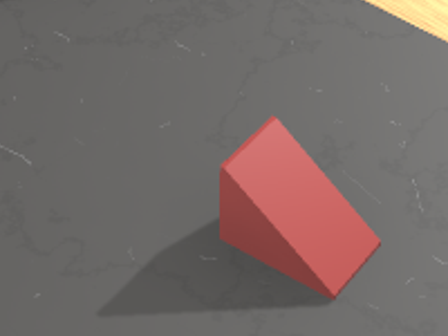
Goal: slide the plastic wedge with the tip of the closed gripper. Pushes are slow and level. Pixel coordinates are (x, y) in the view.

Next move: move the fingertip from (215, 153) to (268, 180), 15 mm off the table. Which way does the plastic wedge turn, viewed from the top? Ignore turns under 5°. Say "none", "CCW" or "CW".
CW
